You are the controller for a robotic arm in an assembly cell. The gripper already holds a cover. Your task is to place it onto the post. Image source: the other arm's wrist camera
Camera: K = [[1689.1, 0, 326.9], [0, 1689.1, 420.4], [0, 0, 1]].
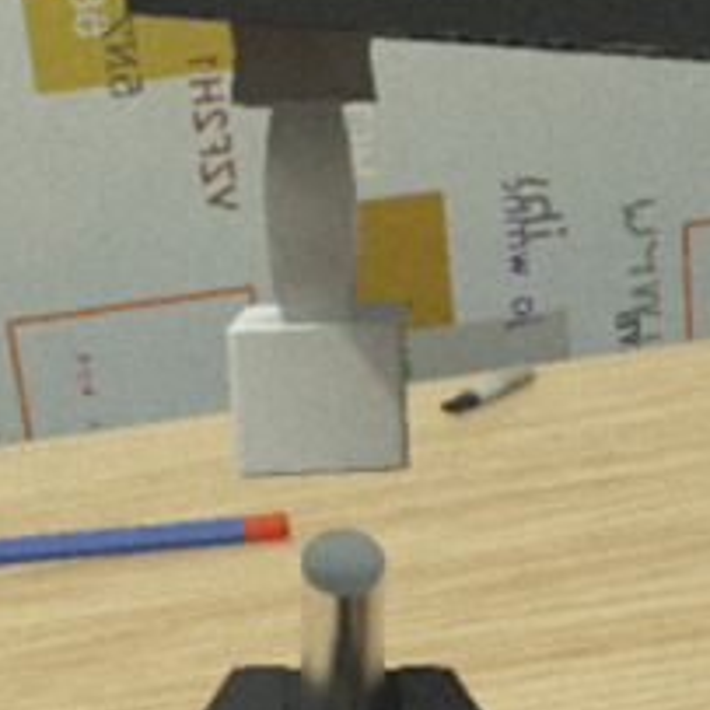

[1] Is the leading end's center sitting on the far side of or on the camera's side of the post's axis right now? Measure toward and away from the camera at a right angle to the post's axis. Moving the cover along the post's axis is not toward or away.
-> Far side
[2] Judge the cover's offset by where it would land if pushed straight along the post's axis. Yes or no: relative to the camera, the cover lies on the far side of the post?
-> Yes
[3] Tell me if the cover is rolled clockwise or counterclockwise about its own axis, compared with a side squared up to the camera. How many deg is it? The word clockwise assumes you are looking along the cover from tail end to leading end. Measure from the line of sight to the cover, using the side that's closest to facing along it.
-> 3 deg clockwise
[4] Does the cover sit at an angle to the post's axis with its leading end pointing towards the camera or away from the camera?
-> Towards
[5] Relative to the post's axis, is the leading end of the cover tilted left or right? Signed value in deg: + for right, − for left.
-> 3
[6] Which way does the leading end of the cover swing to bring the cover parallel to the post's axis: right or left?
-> Left
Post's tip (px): x=343, y=560
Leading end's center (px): x=326, y=451
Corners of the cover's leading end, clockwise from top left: x=254, y=434, x=407, y=427, x=410, y=471, x=234, y=478
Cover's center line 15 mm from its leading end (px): x=316, y=239
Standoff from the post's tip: 7 mm
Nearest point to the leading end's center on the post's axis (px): x=343, y=466
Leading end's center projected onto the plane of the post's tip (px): x=326, y=543
